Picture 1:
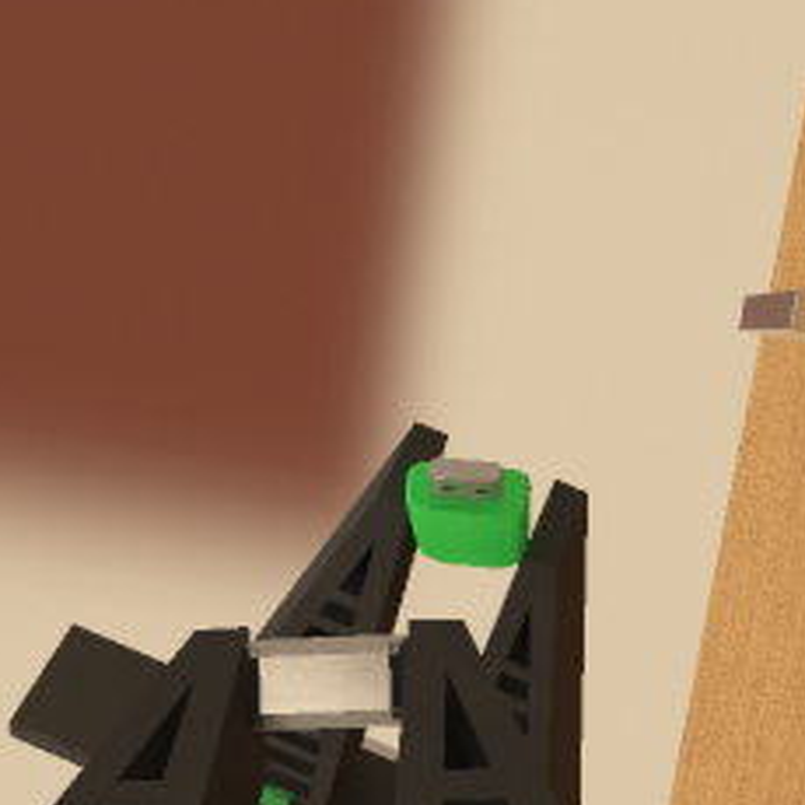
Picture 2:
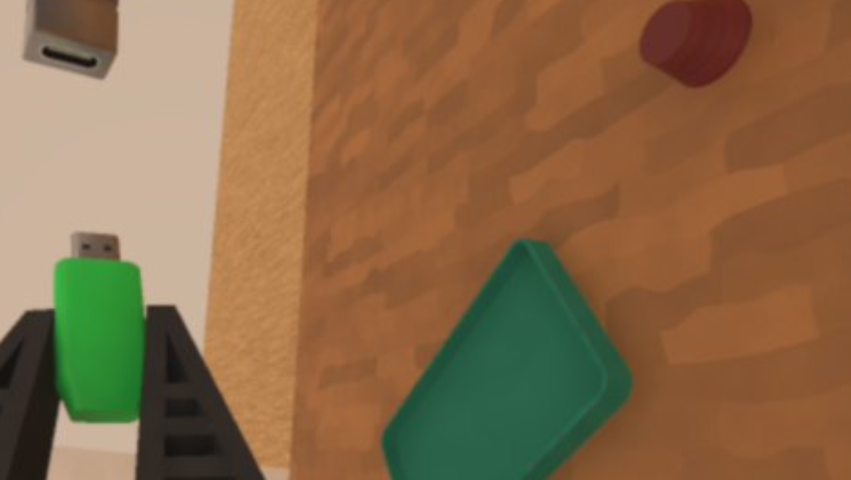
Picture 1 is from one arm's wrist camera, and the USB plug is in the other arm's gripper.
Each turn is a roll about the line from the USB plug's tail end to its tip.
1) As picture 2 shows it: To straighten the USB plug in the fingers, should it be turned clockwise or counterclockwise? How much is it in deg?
Counterclockwise, 17°
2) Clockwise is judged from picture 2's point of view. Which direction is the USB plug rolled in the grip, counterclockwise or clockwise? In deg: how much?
Clockwise, 17°
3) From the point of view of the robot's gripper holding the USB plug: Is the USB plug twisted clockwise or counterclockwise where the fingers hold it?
Clockwise
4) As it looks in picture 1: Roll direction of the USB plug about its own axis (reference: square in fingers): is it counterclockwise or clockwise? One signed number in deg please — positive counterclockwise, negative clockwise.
17
